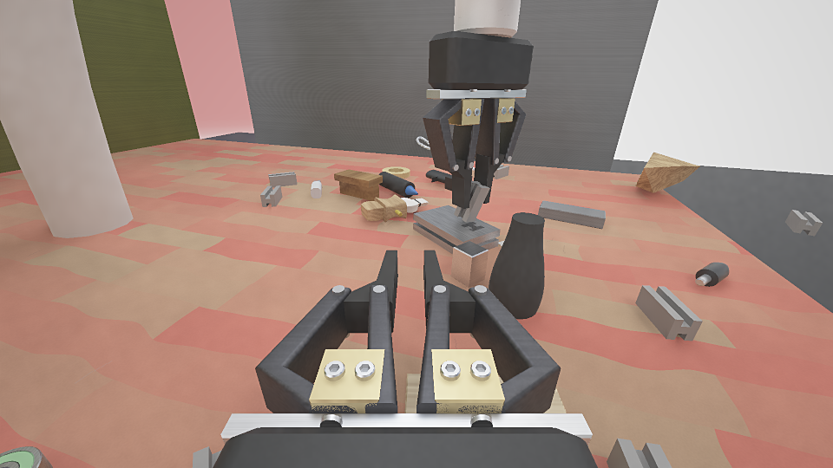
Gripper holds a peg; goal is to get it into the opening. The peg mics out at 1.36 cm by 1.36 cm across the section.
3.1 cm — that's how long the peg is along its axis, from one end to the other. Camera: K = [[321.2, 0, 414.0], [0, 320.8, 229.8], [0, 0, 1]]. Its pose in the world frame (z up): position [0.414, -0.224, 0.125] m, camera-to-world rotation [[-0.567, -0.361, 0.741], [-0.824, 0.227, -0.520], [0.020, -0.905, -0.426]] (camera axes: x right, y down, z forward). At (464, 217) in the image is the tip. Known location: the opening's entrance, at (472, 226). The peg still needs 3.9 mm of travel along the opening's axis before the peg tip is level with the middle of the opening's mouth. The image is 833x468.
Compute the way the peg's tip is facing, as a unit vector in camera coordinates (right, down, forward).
[-0.33, 0.86, 0.39]
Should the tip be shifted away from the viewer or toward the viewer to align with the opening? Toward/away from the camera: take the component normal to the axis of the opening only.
toward
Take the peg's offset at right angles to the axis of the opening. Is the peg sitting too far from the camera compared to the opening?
Yes
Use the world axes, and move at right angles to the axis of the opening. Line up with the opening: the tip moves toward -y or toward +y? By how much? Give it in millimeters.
0.3 mm -y
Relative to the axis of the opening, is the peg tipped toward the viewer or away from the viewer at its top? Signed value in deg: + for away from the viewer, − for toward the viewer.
4
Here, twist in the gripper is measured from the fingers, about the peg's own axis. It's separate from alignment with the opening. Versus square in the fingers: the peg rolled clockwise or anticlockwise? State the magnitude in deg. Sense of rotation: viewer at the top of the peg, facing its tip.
Unclear from this view: somewhere between 3° clockwise and 26° anticlockwise. A closer look or another angle would help.
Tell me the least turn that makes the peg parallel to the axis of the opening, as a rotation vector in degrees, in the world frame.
[-15, 10, 0]
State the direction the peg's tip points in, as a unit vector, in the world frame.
[0.17, 0.27, -0.95]
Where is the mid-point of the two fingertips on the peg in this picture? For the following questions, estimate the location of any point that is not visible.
(470, 203)
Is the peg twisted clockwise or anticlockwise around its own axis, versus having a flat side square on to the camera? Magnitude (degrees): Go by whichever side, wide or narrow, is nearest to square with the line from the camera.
Hard to tell from this view: probably between 34° clockwise and 5° clockwise. I'd look again from closer, or from another side.
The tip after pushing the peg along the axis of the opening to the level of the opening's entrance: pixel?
(463, 222)
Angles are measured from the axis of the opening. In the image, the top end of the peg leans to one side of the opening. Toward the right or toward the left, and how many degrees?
Toward the right, 18°
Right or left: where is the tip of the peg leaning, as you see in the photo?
left
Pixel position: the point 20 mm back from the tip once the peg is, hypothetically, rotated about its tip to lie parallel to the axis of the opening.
(466, 195)
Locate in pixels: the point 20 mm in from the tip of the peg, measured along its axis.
(473, 196)
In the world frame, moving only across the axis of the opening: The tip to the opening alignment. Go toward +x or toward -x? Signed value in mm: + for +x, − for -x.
-10.6
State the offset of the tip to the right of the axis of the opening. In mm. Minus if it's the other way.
-7.8
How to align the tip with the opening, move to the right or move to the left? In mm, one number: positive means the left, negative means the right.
-7.8
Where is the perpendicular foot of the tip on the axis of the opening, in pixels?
(473, 222)
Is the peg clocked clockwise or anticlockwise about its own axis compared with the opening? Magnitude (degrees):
Can't tell exactly from this view: probably between 0° and 29° anticlockwise. A closer look or another angle would help.
